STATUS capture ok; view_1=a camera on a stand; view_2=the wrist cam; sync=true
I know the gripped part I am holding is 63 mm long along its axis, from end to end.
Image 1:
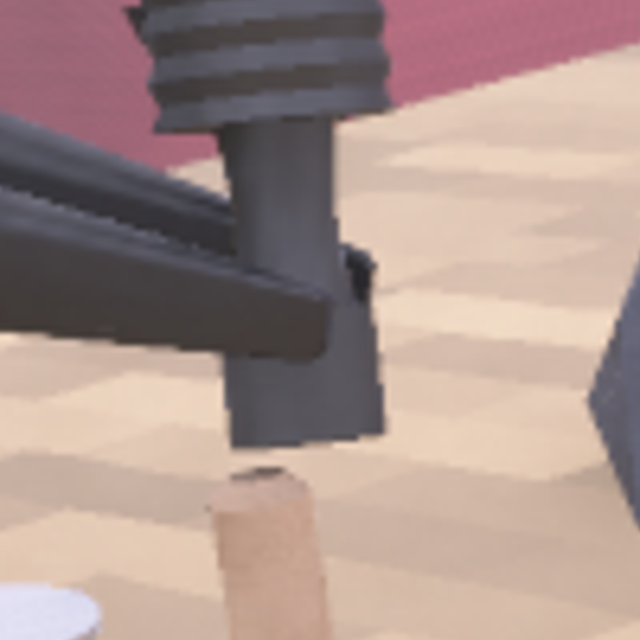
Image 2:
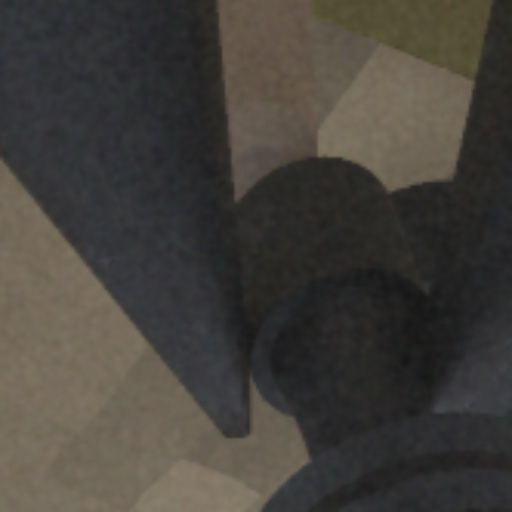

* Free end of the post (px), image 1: (256, 474)
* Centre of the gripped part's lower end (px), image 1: (309, 443)
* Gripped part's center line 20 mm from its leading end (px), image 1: (285, 222)
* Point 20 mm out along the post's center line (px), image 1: (220, 257)
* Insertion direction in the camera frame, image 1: [0.13, 0.96, 0.24]
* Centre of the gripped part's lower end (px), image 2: (307, 240)
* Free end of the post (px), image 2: (258, 179)
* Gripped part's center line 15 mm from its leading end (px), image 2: (352, 381)
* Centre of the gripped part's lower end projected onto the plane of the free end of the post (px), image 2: (306, 227)
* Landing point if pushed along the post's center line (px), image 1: (311, 460)
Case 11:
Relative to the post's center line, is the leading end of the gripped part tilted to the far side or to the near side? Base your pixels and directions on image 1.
Near side
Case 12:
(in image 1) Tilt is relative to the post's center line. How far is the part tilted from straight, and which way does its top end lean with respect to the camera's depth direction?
11 degrees, top end away from the camera
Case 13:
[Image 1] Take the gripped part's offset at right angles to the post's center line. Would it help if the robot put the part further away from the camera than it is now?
No
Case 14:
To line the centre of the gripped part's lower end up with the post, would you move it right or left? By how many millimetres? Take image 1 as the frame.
5 mm left
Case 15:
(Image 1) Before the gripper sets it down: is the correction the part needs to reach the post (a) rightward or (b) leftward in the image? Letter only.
b
